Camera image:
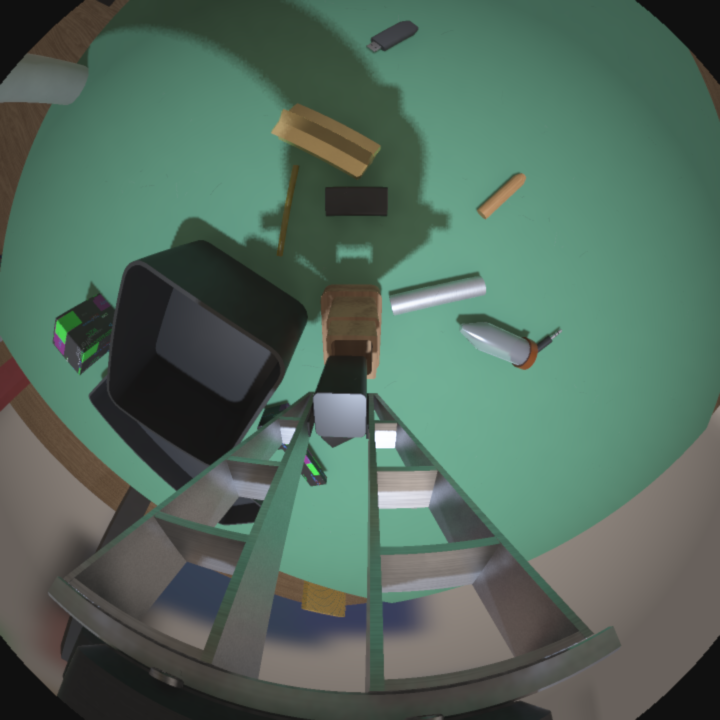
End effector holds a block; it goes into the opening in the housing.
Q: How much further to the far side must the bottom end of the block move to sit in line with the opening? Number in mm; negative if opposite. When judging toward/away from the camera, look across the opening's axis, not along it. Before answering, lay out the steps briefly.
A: Leading end at (346, 374), opening at (351, 358)
Gap along the axis ≈ 7.9 mm
Pushed straight in, it lands at (347, 365)
Its miss has a component of 7.5 px to the far side
Scale that way ≈ 1.73 px/mm
Offset = 7.5 / 1.73 = 4.3 mm
Answer: -4.3

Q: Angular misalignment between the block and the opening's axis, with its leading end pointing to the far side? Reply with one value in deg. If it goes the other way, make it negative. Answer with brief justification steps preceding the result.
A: Leading end at (346, 374)
30 mm back along its center line: (341, 405)
If it were straight, that would be at (344, 415)
The difference has a component of 8.9 px to the near side
At about 1.95 px/mm, that's 8.9 / 1.95 = 4.6 mm
Its rear end leans asin(4.6 / 30) = 9° that way, so its leading end points to the far side
Answer: 9

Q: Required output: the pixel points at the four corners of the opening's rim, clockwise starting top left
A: (330, 339), (373, 340), (371, 375), (332, 375)

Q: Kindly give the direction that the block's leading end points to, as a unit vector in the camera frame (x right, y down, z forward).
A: [0.02, -0.36, 0.93]

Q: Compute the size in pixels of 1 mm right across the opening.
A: 2.0

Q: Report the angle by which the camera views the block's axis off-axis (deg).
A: 24
